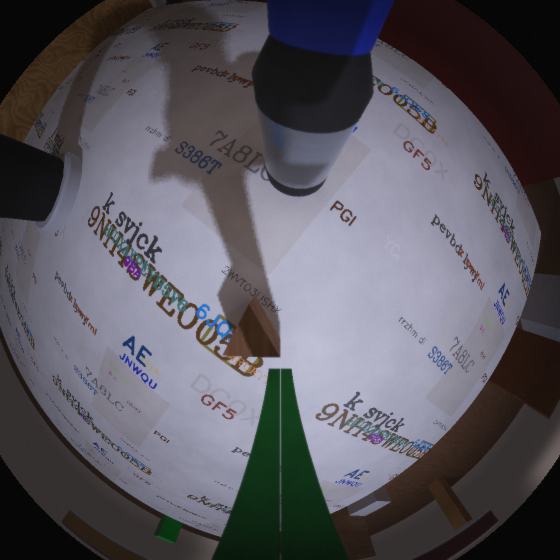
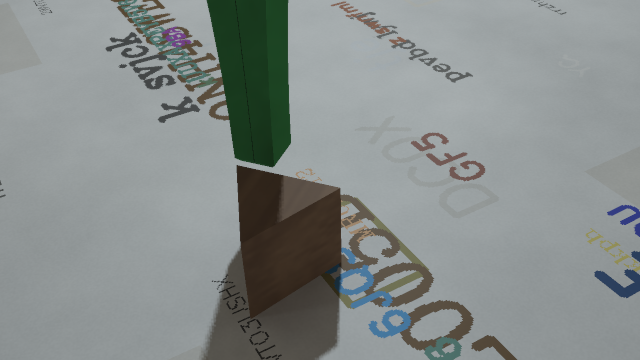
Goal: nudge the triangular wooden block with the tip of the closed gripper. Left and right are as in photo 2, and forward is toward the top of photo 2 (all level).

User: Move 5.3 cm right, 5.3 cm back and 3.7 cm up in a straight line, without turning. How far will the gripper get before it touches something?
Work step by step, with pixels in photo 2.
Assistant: Path of the gripper's tip: (263, 154) to (485, 152)
Height above the table: 2.0 cm to 5.7 cm
Nothing is in the way.
Answer: All the way
